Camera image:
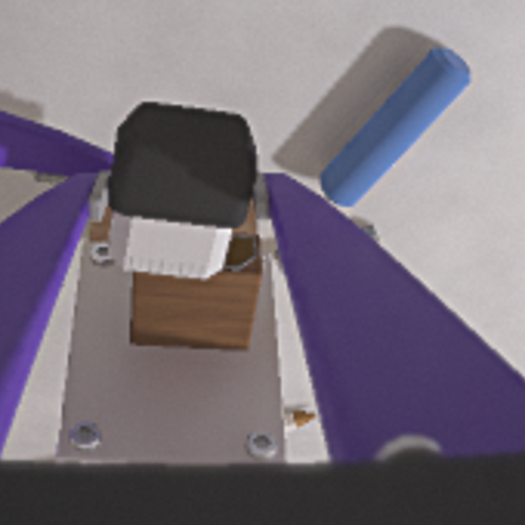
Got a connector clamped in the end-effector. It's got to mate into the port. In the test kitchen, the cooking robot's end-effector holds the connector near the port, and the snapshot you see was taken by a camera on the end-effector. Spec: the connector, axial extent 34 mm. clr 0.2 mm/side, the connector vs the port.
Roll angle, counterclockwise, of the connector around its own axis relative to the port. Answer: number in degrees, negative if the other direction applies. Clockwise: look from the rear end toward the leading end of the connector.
0.0
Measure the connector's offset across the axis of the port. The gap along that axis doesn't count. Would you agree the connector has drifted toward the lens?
Yes
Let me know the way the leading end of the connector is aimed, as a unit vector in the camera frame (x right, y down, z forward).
[-0.16, 0.78, 0.60]
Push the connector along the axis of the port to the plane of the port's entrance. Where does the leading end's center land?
(164, 270)
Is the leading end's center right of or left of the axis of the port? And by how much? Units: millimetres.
Left, 6.6 mm
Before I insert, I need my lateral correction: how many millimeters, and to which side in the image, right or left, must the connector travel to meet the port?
6.6 mm, right
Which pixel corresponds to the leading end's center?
(164, 259)
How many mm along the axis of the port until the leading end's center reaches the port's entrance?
3.2 mm
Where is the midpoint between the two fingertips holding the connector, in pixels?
(181, 180)
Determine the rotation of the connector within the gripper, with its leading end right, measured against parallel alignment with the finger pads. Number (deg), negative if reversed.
-9.5
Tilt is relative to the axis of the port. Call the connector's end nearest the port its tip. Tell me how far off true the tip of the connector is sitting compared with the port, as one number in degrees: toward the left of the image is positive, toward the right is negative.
4.8°
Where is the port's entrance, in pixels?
(198, 249)
